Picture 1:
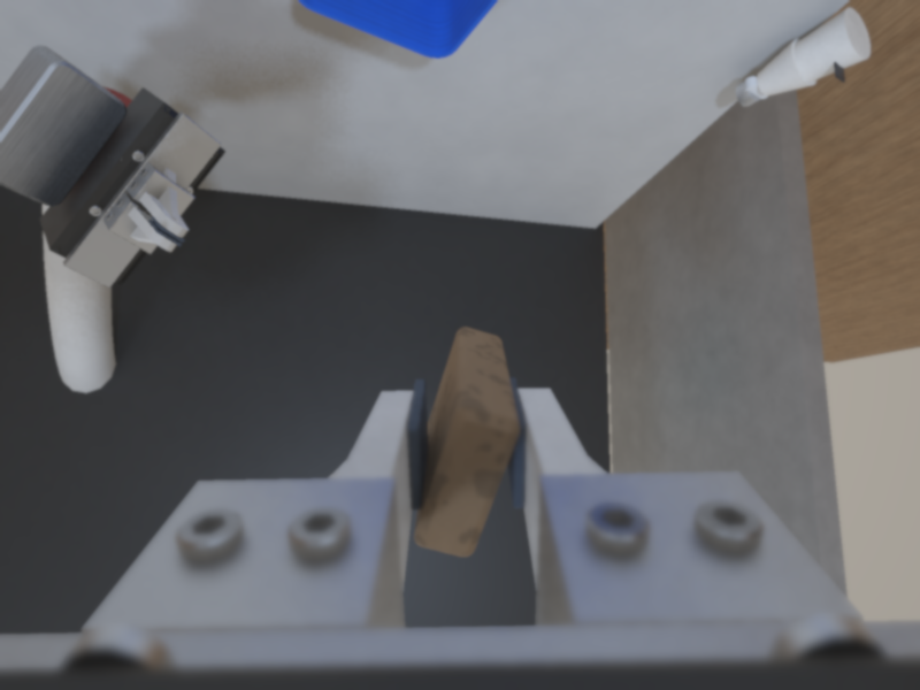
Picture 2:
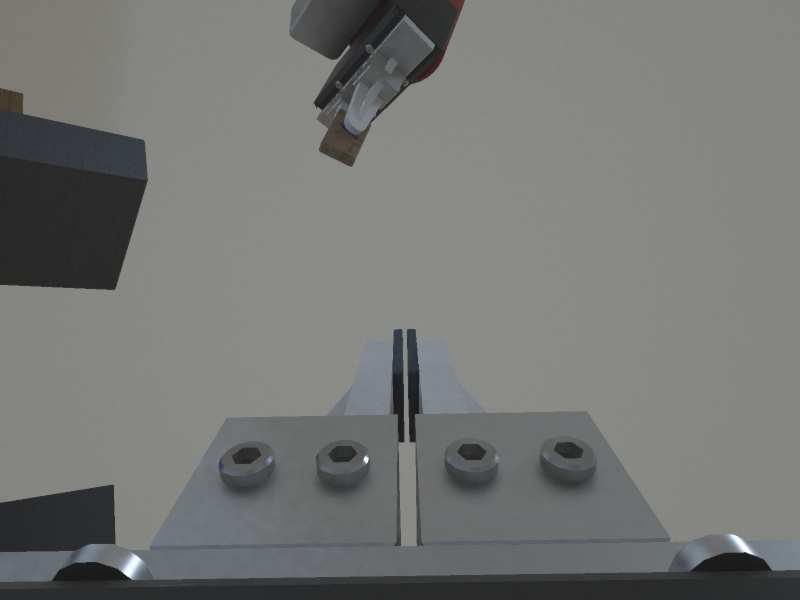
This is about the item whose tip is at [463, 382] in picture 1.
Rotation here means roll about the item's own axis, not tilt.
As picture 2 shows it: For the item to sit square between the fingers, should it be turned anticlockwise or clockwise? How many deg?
18° clockwise

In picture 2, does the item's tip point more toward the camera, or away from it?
toward

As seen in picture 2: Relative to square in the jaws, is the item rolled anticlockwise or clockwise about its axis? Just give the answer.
anticlockwise

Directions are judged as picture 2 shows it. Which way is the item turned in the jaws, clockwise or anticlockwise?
anticlockwise

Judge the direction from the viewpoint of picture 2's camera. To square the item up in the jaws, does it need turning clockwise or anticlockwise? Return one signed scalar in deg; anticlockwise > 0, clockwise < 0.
-18
